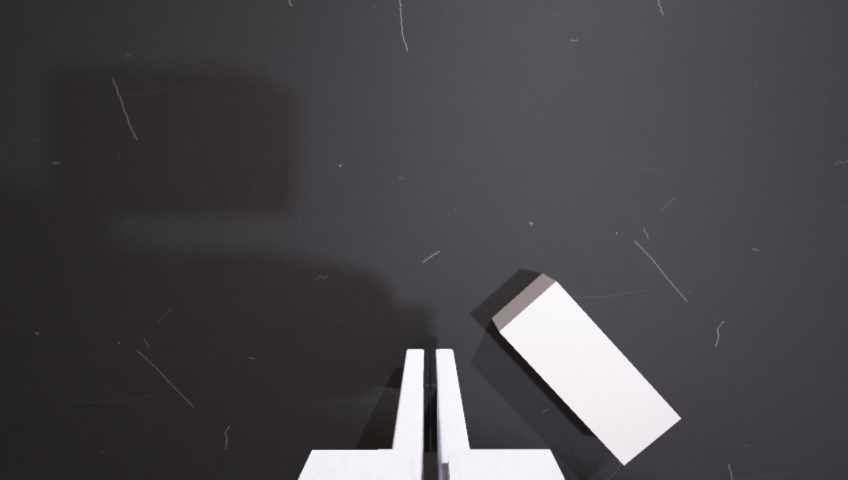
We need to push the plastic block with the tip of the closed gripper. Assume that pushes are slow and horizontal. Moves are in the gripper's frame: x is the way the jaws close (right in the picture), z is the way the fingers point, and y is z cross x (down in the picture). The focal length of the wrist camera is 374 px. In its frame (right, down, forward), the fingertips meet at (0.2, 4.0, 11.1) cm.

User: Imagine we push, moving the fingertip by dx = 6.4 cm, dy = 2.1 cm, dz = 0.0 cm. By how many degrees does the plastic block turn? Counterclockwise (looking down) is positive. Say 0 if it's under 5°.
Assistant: 22

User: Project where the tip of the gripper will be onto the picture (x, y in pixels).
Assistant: (644, 441)

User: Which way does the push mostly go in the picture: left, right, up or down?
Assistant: right

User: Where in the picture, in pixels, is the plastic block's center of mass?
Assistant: (581, 365)

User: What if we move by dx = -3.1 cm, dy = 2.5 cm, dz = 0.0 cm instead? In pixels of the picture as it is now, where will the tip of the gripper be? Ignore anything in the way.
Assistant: (328, 455)

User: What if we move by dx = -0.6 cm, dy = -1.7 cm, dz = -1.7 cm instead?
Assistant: (405, 341)
